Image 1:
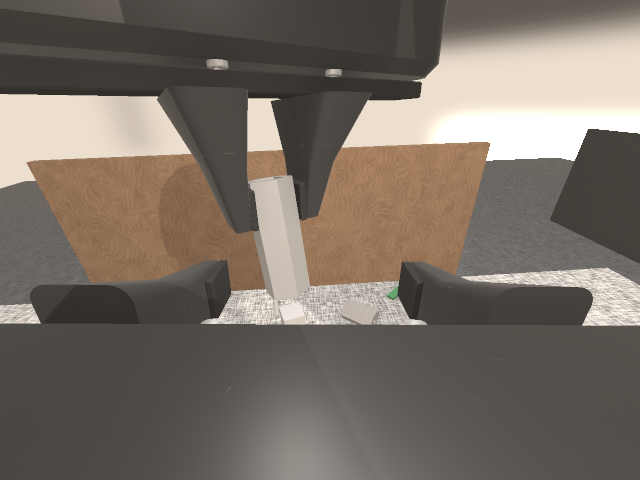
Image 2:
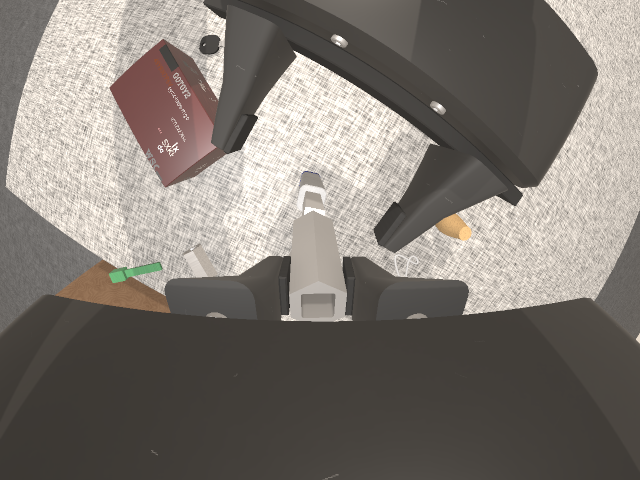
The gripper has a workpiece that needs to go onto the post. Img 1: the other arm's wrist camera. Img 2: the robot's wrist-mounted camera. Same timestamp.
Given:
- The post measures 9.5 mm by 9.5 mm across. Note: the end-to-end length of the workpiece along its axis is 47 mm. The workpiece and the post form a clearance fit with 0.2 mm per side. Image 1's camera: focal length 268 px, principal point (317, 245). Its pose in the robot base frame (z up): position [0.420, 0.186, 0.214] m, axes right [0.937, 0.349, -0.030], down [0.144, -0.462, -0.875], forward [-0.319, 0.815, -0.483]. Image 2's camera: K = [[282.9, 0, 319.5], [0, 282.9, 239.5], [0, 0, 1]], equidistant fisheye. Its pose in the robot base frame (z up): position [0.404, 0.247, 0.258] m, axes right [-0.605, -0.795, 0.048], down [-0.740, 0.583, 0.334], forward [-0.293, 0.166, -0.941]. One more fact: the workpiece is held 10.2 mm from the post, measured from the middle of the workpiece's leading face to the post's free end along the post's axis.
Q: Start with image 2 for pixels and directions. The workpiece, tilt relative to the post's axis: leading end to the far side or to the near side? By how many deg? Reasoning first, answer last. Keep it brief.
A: If it were straight, the workpiece would be seen about 18° from end-on
It's seen about 28° from end-on
Its tail end leans 28 - 18 = 10° to the far side, so its leading end points to the near side
Answer: 10° to the near side
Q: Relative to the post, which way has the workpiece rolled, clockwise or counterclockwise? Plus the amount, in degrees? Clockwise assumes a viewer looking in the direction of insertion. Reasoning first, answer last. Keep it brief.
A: Across its leading end, its midline runs from (293, 230) to (331, 229)
Matched to the post, that would run from (294, 226) to (331, 233)
So it's rolled about 12° counterclockwise
Answer: 12° counterclockwise
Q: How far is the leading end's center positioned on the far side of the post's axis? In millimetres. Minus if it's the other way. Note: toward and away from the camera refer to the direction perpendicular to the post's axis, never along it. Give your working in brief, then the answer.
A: Image 2: leading end at (312, 229), post at (313, 218)
Image 1: leading end at (288, 289), post at (291, 311)
Let g be the gap along the axis, d the offset away from image 2's camera, and s the offset to the right in image 2
s ≈ -0.7 mm
In image 2 it looks 5.0 mm out along the axis: 0.26 g + 0.97 d + 0.01 s = 5.0
In image 1 it looks 9.2 mm out along the axis: 0.74 g + 0.59 d - 0.31 s = 9.2
Solving: g = 10.2 mm, d = 2.4 mm
Answer: 2.4
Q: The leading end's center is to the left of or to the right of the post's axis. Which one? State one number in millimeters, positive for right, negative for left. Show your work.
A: Leading end at (312, 229), post at (313, 218)
Gap along the axis ≈ 10.2 mm
Pushed straight on, it lands at (312, 223)
Its miss has a component of 1.5 px left
Scale that way ≈ 2.14 px/mm
Offset = 1.5 / 2.14 = 0.7 mm
Answer: -0.7
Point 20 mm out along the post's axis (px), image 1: (288, 274)
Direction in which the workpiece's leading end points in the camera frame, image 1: [0.13, 0.93, 0.34]
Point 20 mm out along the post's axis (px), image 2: (314, 231)
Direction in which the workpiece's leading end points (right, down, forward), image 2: [-0.05, -0.50, 0.86]
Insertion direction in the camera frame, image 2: [-0.05, -0.33, 0.94]
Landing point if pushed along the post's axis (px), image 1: (290, 307)
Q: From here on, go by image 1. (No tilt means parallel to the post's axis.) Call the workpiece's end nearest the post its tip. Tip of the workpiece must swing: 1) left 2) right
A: 1
